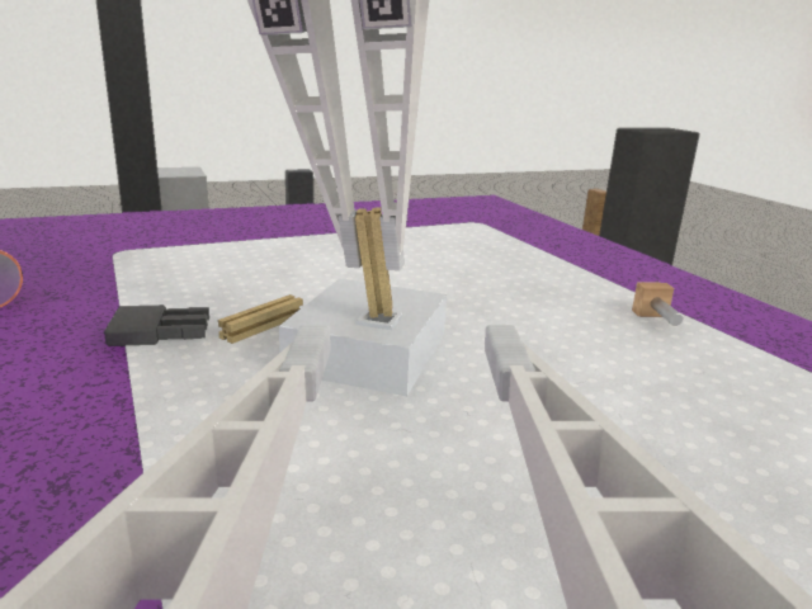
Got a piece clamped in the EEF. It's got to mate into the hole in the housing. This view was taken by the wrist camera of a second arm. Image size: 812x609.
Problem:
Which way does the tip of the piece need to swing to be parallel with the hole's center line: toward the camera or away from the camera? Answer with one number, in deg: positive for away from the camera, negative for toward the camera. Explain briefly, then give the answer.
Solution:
If it were straight, the piece would be seen about 68° from end-on
It's seen about 58° from end-on
Its upper end leans 68 - 58 = 10° toward the camera, so its tip points away from the camera
Answer: -10
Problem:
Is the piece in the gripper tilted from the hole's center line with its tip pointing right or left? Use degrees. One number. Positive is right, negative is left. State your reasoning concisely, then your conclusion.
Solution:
Tip at (381, 311)
30 mm back along its center line: (373, 252)
If it were straight, that would be at (383, 247)
The difference has a component of 9.8 px left
At about 2.32 px/mm, that's 9.8 / 2.32 = 4.2 mm
Its upper end leans asin(4.2 / 30) = 8° that way, so its tip points right
Answer: 8
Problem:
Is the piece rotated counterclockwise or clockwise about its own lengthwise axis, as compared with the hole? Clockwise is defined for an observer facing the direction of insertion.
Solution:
counterclockwise
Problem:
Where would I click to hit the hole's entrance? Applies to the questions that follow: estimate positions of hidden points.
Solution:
(379, 316)
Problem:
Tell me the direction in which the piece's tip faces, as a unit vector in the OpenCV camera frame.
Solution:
[0.09, 0.85, 0.52]
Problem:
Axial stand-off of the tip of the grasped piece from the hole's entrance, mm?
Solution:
1.7 mm
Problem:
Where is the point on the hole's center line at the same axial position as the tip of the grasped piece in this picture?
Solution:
(379, 312)
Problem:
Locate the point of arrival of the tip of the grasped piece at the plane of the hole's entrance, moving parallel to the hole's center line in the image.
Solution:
(381, 314)
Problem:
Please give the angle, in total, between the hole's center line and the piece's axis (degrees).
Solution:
13°
